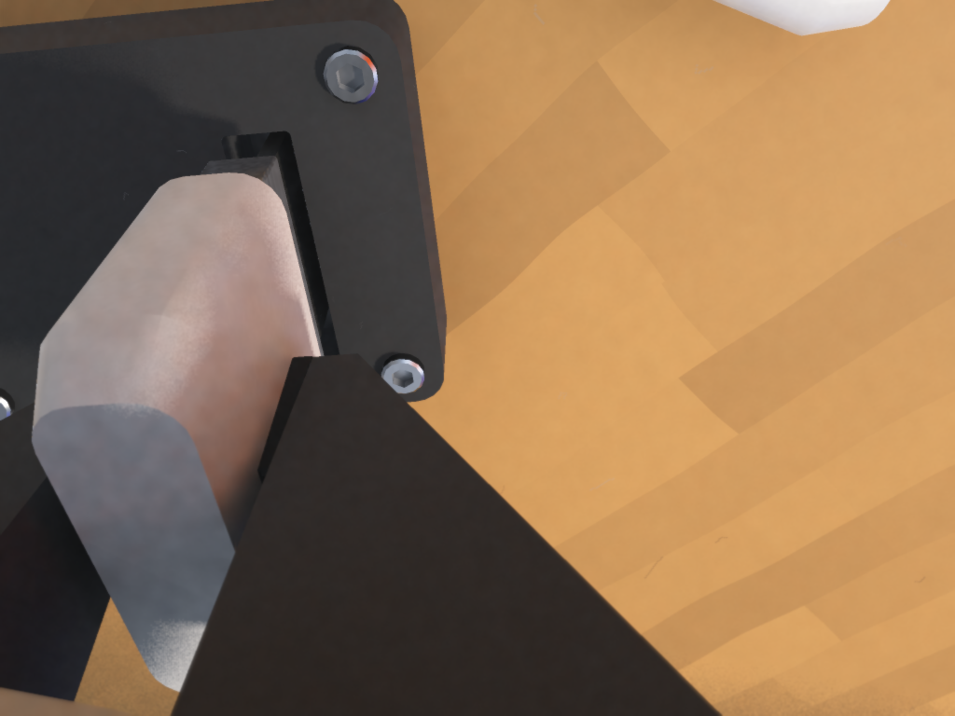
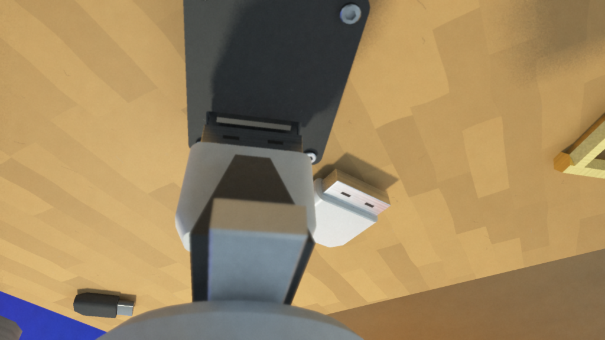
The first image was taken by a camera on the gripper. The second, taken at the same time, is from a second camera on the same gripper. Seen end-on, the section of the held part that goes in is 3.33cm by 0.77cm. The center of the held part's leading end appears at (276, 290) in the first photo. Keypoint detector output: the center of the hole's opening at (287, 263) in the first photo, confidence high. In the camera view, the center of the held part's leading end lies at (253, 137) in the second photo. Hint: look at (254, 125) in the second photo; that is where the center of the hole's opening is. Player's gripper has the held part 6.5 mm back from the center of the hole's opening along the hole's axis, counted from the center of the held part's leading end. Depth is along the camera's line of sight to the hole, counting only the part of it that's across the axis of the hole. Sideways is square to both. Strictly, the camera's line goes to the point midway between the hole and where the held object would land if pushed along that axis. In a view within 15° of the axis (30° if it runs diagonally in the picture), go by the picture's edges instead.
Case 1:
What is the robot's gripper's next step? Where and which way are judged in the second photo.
It's lined up and straight, so slide it straight in.
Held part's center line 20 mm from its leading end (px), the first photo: (238, 391)
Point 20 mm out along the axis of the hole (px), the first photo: (252, 353)
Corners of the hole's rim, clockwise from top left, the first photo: (220, 136), (289, 130), (343, 369), (285, 373)
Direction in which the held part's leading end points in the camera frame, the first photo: [0.00, -0.58, 0.82]
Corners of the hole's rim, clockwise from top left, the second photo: (206, 110), (302, 122), (298, 138), (206, 128)
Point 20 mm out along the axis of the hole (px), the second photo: (251, 166)
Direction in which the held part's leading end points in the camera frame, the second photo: [-0.04, -0.73, 0.68]
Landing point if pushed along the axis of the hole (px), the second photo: (254, 125)
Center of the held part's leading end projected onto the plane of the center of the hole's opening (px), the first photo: (286, 264)
